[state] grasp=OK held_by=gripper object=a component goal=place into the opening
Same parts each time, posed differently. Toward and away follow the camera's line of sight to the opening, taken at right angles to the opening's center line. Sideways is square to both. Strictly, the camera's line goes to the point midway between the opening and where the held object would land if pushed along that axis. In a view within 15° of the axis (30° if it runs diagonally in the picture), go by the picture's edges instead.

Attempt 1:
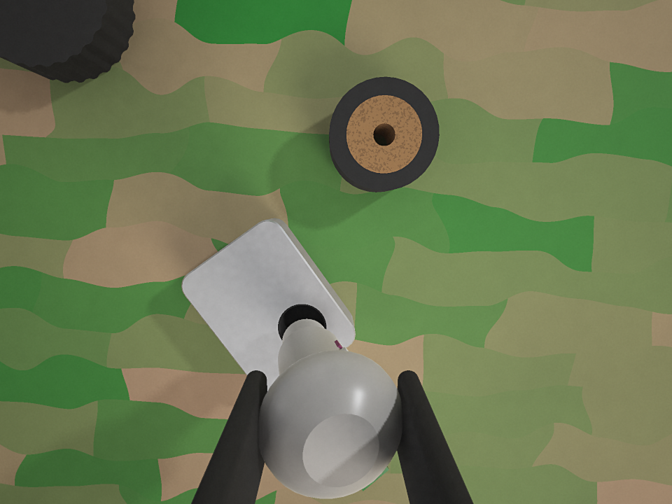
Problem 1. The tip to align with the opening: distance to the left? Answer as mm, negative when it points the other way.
1.7
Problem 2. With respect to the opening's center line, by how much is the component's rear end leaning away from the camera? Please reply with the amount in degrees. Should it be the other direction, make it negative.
-3
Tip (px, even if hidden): [304, 340]
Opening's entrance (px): [302, 327]
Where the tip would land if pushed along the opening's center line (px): [306, 331]
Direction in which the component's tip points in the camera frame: [-0.20, -0.11, 0.97]

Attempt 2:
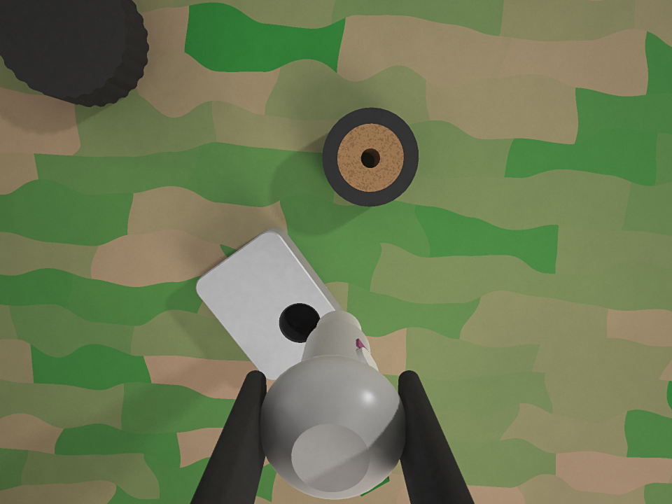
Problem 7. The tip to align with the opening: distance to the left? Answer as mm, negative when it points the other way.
13.6
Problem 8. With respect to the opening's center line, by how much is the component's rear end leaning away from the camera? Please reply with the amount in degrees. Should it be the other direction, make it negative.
1
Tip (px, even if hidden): [338, 331]
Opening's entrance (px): [299, 323]
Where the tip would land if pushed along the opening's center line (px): [337, 303]
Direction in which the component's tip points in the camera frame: [0.04, -0.19, 0.98]

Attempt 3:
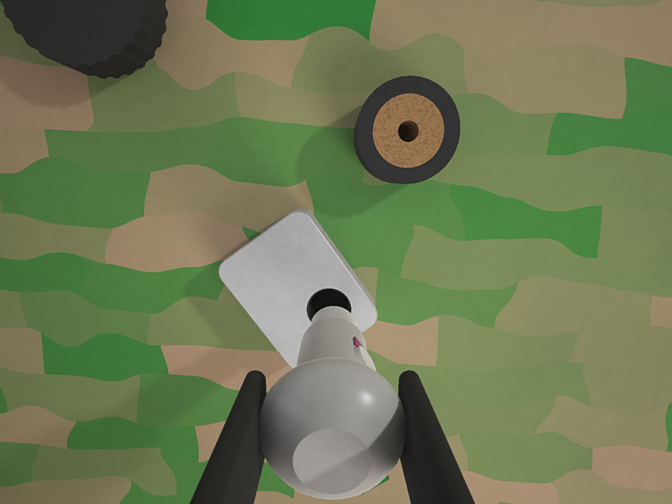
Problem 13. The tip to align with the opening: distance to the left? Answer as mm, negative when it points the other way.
1.5
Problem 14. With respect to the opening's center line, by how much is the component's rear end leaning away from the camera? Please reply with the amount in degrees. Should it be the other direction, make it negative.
3
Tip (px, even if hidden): [333, 326]
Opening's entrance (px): [329, 309]
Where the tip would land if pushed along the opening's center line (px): [333, 305]
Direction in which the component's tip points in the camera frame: [0.01, -0.23, 0.97]

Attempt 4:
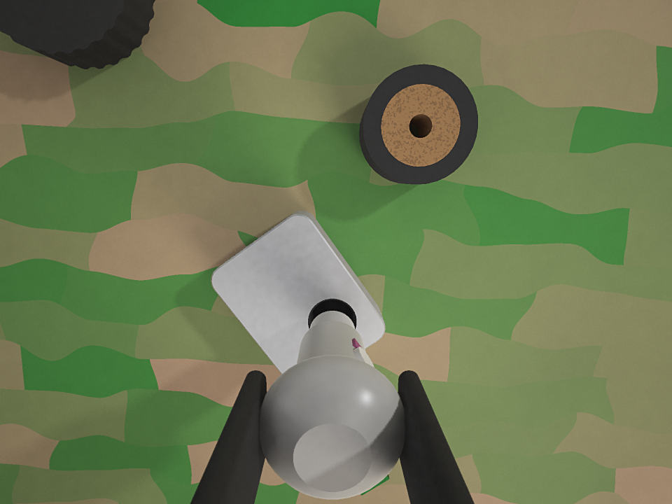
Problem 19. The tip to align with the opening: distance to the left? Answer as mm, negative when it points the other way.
0.0
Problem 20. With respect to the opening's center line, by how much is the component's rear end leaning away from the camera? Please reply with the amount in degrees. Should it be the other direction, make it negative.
0
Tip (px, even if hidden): [332, 331]
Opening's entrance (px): [332, 322]
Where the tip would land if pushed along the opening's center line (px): [332, 322]
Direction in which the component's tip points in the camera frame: [0.00, -0.18, 0.98]

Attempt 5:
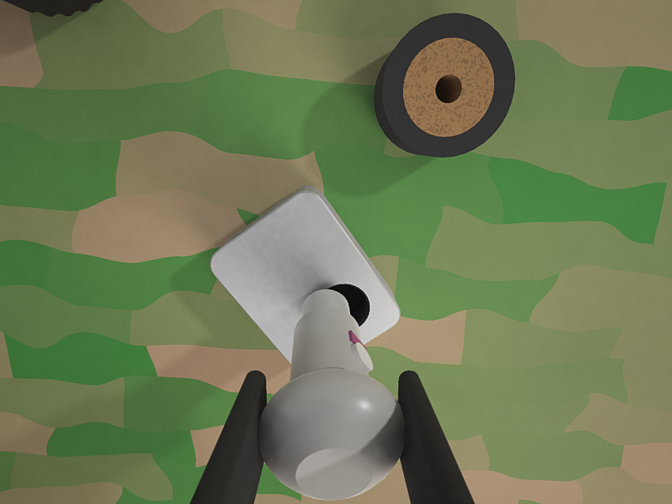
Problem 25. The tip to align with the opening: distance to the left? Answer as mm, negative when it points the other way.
-5.5
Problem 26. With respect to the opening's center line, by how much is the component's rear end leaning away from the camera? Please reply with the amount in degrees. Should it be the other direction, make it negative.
7
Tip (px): [325, 308]
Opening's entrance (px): [343, 308]
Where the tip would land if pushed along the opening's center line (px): [325, 307]
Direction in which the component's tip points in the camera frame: [-0.05, -0.39, 0.92]

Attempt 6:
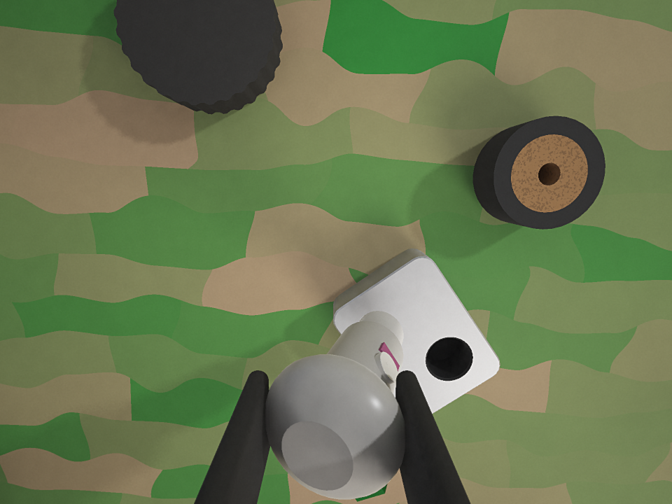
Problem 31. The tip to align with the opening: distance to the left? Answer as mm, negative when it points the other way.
-15.6
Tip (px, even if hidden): [380, 332]
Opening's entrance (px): [449, 359]
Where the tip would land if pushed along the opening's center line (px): [376, 318]
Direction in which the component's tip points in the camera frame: [0.34, -0.19, 0.92]

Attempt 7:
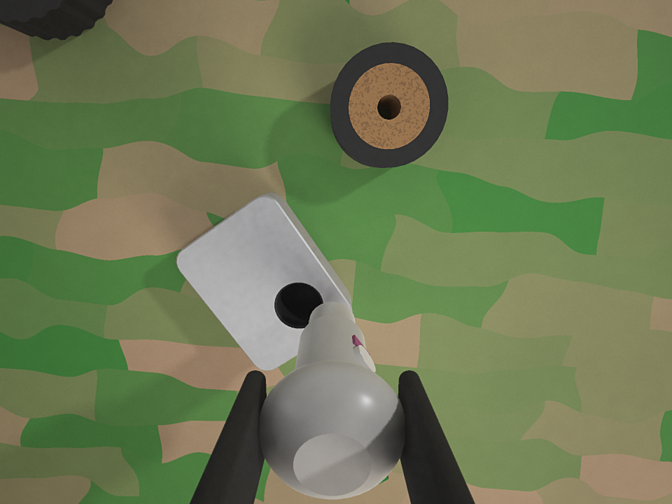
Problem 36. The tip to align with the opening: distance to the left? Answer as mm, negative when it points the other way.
11.1
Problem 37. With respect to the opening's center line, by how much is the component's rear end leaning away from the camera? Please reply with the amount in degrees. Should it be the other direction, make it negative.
3
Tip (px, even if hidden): [332, 321]
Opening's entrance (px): [298, 305]
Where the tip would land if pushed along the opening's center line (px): [332, 311]
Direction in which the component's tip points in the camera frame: [0.00, -0.27, 0.96]

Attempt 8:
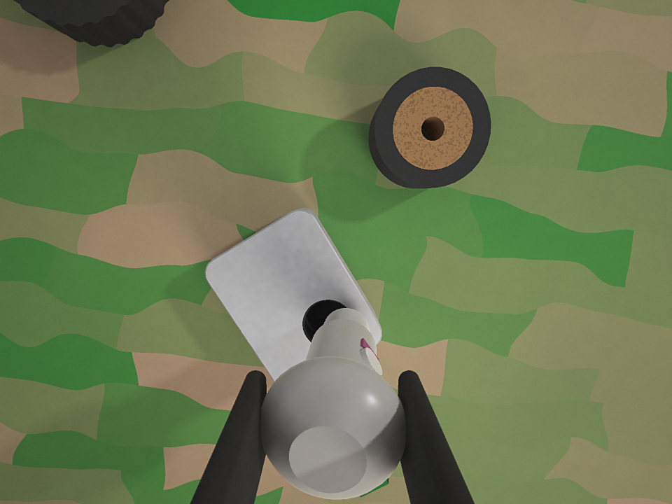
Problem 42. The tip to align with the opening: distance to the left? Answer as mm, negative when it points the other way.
5.8
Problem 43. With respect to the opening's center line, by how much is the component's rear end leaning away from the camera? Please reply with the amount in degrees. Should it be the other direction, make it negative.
4
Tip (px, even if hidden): [346, 328]
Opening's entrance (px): [327, 324]
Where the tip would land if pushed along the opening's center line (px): [345, 324]
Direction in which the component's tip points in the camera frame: [0.10, -0.21, 0.97]
